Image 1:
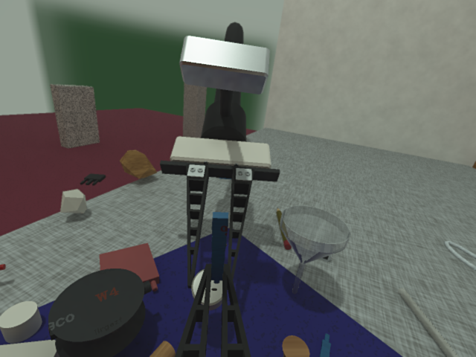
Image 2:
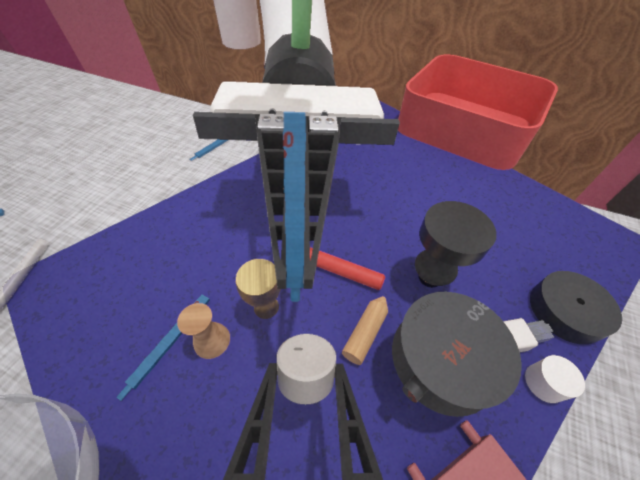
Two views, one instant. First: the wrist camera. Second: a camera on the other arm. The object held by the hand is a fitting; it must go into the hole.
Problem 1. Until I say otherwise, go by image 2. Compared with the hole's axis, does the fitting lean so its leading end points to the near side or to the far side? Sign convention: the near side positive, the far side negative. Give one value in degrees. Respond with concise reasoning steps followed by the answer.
If it were straight, the fitting would be seen about 51° from end-on
It's seen about 49° from end-on
Its back end leans 51 - 49 = 2° to the near side, so its leading end points to the far side
So: -2
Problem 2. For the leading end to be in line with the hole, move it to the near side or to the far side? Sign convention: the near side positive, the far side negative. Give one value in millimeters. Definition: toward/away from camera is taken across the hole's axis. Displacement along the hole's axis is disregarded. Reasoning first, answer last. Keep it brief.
Image 2: leading end at (295, 300), hole at (298, 349)
Image 1: leading end at (216, 282), hole at (214, 289)
Let g be the gap along the axis, d the offset away from image 2's camera, and s the offset to the right in image 2
s ≈ -1.4 mm
In image 2 it looks 19.7 mm out along the axis: 0.68 g + 0.73 d = 19.7
In image 1 it looks 4.0 mm out along the axis: 0.27 g - 0.96 d + 0.01 s = 4.0
Solving: g = 25.7 mm, d = 3.0 mm
So: 3.0
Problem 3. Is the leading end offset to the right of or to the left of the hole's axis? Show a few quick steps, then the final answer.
Leading end at (295, 300), hole at (298, 349)
Gap along the axis ≈ 25.5 mm
Pushed straight in, it lands at (295, 344)
Its miss has a component of 2.9 px left
Scale that way ≈ 2.16 px/mm
Offset = 2.9 / 2.16 = 1.3 mm
So: Left
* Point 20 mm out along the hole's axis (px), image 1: (214, 280)
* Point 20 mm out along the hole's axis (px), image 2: (298, 315)
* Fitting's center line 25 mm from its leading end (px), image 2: (295, 251)
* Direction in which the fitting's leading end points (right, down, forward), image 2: [-0.04, 0.87, 0.50]
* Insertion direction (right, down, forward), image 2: [-0.04, 0.89, 0.46]
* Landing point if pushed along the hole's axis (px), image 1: (216, 293)
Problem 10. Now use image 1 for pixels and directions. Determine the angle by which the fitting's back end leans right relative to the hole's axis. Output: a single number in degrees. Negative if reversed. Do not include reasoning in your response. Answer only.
0
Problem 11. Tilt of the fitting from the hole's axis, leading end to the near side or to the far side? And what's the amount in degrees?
3° to the near side
